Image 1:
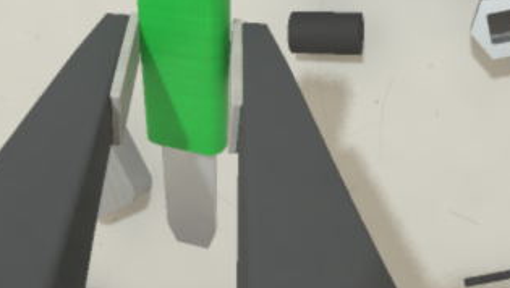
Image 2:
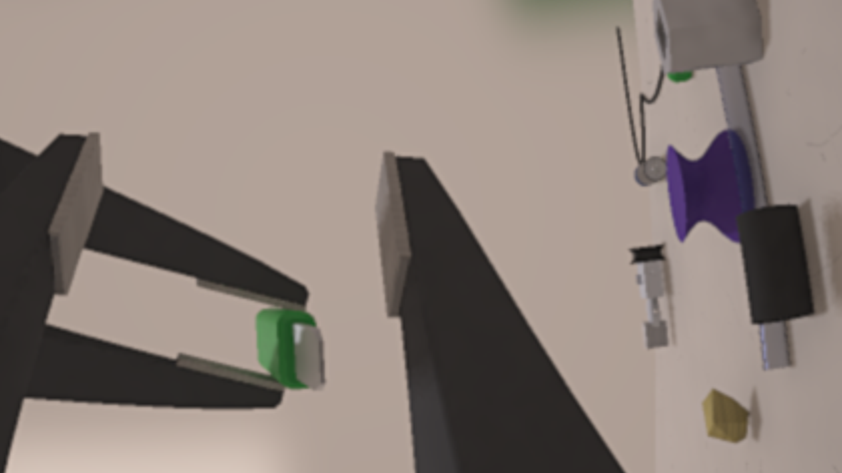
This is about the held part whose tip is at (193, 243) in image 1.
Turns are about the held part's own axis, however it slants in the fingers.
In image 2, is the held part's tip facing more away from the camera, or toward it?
toward
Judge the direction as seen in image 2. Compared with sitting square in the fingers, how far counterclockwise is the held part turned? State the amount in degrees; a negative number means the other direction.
+17
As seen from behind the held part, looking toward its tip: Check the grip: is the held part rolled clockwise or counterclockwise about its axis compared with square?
clockwise
